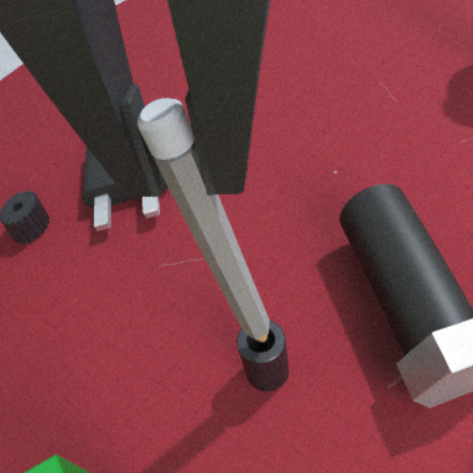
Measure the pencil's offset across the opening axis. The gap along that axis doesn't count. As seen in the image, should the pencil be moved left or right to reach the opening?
Left
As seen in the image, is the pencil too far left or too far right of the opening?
Too far right
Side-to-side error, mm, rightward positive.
1 mm
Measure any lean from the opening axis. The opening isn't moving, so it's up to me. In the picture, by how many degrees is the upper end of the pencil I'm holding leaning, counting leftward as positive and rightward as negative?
7°
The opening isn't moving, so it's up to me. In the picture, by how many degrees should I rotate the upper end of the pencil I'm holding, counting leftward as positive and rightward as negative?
-7°
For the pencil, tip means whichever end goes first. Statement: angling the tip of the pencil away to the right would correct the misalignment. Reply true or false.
false
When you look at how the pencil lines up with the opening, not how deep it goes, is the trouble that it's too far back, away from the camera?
No
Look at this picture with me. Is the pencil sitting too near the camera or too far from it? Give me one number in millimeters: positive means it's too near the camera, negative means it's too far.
+1 mm
